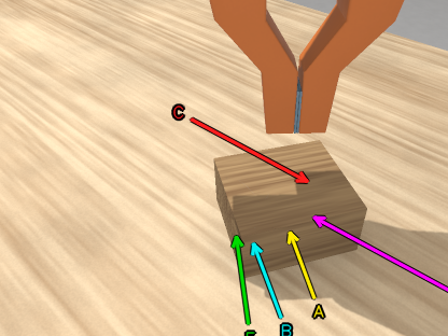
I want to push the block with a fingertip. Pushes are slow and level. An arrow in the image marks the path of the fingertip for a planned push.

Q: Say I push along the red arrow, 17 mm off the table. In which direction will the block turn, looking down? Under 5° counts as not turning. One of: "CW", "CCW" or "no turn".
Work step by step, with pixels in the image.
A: The push goes from [192, 119] to [306, 181].
In the image, it goes mostly right.
The center of mass is at [284, 203]. Projected to the push's height, it's at [285, 194].
The push's line passes above the center of mass.
Pushing right, above the center of mass, turns it clockwise.
Answer: CW
